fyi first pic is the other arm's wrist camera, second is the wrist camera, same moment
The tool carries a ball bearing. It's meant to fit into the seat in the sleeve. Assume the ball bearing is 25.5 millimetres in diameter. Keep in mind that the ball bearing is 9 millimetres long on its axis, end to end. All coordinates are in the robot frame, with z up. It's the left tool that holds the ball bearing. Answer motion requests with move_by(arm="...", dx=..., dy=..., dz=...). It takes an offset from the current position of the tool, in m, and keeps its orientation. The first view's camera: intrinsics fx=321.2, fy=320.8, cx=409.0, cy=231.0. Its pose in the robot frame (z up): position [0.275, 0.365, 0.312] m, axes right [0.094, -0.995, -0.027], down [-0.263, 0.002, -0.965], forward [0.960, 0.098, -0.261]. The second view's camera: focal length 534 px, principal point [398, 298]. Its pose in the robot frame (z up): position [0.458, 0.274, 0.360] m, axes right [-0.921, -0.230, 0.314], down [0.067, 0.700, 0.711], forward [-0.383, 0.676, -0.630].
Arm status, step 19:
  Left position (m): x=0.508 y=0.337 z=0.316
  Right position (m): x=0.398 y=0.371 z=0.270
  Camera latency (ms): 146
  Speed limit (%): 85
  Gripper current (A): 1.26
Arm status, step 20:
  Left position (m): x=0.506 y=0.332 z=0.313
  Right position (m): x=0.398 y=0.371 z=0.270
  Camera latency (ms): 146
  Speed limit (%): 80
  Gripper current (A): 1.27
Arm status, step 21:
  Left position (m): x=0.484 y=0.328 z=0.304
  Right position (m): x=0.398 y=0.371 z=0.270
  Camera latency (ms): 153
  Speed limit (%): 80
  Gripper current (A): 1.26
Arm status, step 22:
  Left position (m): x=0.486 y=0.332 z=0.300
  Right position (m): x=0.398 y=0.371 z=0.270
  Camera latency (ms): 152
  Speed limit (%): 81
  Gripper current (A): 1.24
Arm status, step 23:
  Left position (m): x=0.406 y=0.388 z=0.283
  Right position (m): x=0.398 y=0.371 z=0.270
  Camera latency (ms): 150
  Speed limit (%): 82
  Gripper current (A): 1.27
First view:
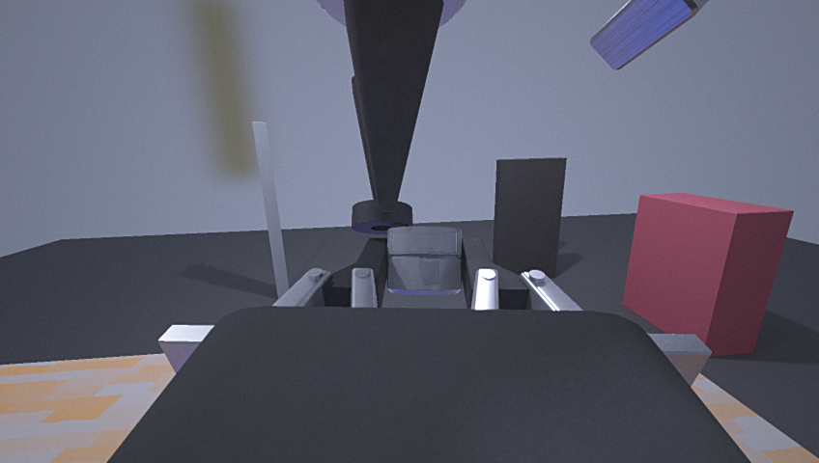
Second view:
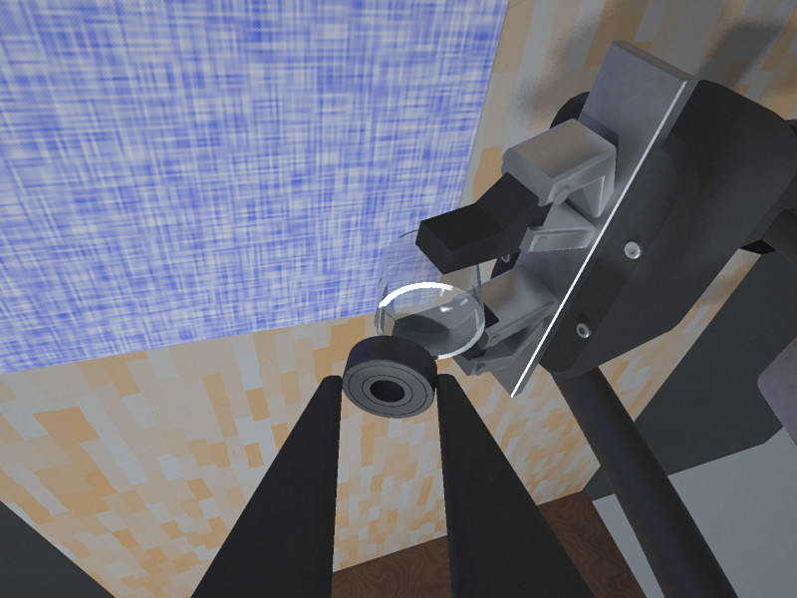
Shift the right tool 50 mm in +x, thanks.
move_by(arm="right", dx=0.050, dy=0.000, dz=0.000)
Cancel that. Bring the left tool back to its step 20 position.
move_by(arm="left", dx=0.100, dy=-0.056, dz=0.030)
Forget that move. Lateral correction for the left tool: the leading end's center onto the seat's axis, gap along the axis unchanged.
move_by(arm="left", dx=-0.005, dy=-0.018, dz=0.002)
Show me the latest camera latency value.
150 ms
